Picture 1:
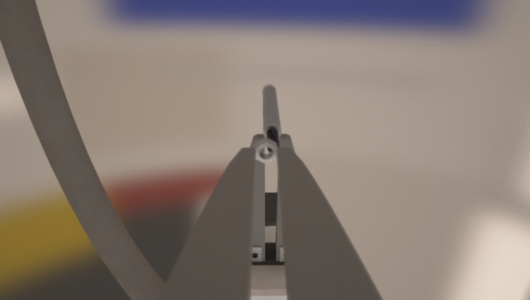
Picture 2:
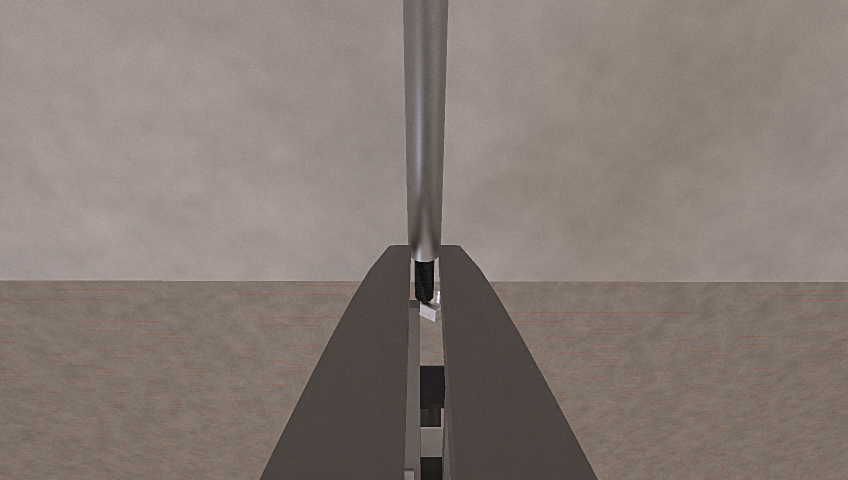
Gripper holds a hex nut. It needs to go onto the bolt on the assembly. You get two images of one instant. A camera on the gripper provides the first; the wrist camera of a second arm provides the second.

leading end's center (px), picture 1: [265, 148]
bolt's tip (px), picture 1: [273, 148]
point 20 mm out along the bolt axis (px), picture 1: [274, 169]
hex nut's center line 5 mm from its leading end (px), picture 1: [266, 153]
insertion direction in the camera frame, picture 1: [-0.01, -0.44, 0.90]
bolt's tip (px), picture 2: [424, 296]
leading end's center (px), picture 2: [435, 297]
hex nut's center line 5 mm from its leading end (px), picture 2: [434, 309]
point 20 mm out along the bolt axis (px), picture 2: [424, 338]
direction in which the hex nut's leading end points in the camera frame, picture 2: [0.05, -0.80, -0.60]
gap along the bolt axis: 1 mm
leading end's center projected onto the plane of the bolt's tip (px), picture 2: [435, 294]
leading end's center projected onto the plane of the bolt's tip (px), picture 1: [265, 146]
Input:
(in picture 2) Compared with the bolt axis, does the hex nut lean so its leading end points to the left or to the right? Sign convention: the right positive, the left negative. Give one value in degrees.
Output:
3
